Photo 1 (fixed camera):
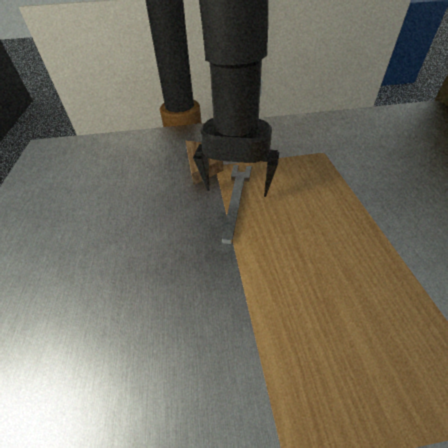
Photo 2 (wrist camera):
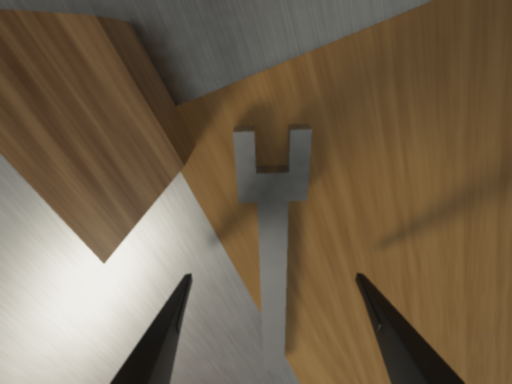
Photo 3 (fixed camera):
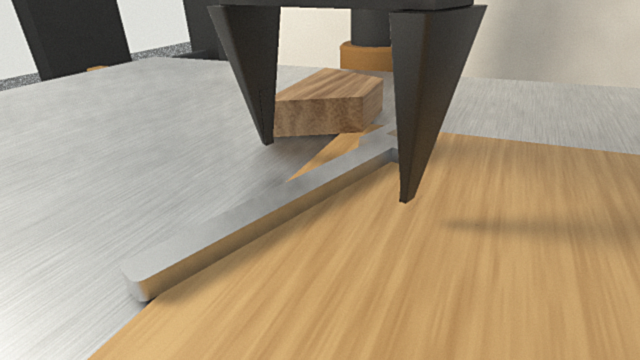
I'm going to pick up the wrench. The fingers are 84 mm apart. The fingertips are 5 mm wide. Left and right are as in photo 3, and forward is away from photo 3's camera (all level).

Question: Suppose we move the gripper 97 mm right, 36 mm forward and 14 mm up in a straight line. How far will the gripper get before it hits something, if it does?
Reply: All the way
